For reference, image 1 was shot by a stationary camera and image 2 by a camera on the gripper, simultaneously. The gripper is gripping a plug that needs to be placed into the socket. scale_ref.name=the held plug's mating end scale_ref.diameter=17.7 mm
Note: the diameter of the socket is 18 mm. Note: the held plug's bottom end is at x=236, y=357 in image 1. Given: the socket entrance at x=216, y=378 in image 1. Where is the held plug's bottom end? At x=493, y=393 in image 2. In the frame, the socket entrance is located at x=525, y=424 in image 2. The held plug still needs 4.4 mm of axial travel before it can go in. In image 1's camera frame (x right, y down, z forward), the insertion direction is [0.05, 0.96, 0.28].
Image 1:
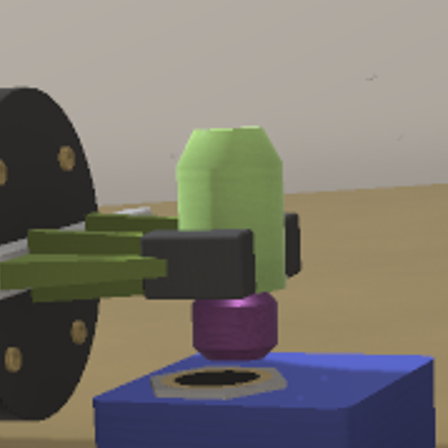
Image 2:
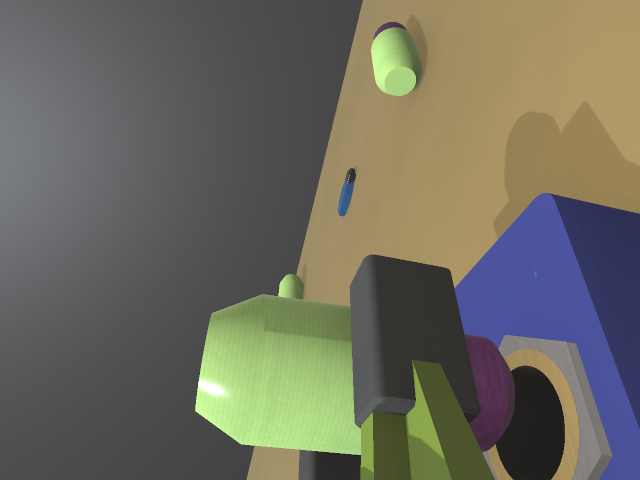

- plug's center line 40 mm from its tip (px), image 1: x=229, y=158
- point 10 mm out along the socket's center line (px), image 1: x=214, y=330
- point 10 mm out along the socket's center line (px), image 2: x=466, y=417
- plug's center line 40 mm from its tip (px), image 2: x=244, y=365
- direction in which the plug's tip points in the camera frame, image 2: [0.98, 0.15, 0.15]
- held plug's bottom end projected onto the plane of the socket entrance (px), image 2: x=517, y=397
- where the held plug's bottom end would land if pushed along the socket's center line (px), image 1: x=237, y=378

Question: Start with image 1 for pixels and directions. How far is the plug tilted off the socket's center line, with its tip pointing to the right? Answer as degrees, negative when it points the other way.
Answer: -1

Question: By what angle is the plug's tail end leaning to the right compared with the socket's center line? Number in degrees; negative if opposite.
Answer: 1

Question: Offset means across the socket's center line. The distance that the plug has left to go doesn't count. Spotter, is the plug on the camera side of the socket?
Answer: Yes

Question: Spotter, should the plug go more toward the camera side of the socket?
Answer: No

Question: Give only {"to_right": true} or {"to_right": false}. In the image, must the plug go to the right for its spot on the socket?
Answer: {"to_right": false}

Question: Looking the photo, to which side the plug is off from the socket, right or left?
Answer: Right

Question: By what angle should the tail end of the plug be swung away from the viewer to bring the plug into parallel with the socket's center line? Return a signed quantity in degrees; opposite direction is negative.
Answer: -2

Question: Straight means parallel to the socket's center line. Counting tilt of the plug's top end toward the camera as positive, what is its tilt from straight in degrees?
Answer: -2°

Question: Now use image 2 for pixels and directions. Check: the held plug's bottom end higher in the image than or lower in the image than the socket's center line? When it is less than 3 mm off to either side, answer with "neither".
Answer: higher

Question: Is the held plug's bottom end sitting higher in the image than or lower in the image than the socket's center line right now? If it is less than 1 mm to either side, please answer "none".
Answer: higher
